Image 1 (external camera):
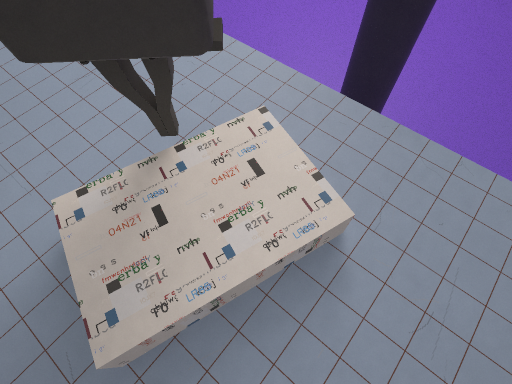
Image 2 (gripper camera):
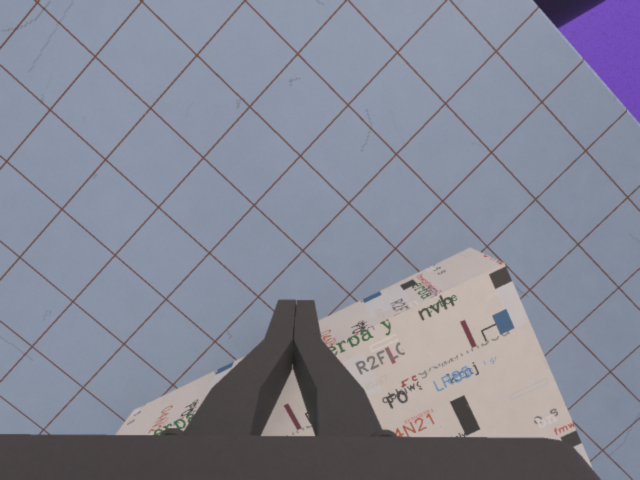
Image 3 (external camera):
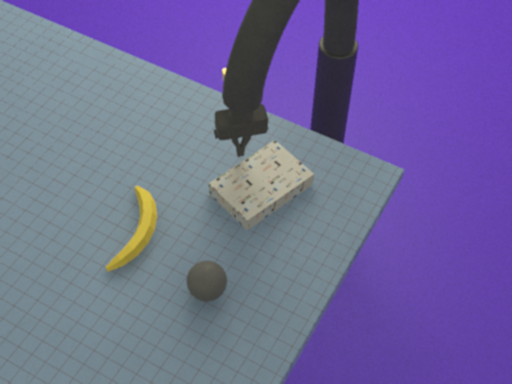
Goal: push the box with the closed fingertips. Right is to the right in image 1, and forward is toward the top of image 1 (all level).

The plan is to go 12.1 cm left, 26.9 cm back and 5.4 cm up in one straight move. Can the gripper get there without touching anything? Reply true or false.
true
